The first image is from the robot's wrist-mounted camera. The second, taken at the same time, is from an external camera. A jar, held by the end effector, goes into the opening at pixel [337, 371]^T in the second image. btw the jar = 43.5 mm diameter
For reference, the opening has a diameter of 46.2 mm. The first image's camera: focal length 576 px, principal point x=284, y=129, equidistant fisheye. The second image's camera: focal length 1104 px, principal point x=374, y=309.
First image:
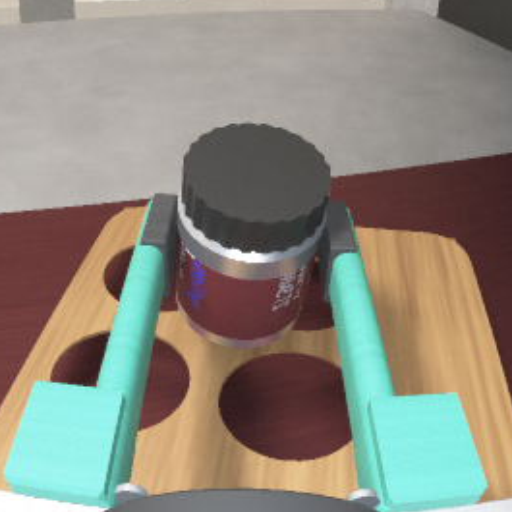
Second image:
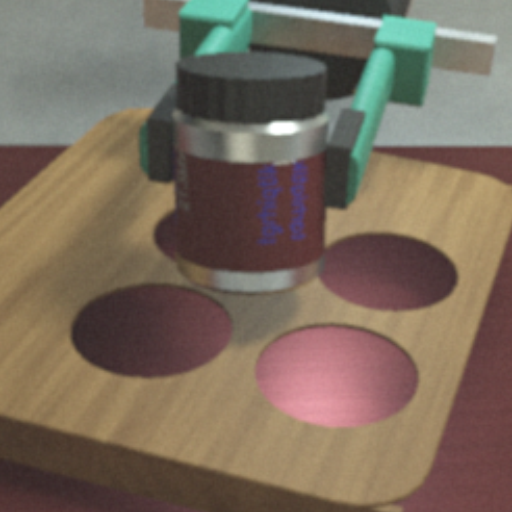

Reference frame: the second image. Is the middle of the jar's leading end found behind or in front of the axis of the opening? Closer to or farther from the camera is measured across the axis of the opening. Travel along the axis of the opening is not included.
Behind
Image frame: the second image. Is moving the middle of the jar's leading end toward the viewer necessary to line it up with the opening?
Yes
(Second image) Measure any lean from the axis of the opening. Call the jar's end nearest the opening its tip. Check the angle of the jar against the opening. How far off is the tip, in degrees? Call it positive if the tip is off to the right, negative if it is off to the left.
+2°
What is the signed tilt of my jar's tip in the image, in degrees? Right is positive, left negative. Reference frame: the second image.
2°
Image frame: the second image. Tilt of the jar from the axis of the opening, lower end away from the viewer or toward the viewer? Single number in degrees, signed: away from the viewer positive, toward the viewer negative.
-13
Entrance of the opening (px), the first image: x=160, y=273
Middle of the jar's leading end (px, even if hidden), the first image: x=238, y=297
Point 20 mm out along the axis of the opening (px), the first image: x=158, y=232
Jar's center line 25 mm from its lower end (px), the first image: x=245, y=251
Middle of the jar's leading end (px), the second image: x=251, y=270
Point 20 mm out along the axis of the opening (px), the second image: x=342, y=314
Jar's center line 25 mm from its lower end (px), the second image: x=251, y=188
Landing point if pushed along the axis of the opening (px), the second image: x=250, y=303
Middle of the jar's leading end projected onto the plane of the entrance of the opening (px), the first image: x=237, y=322
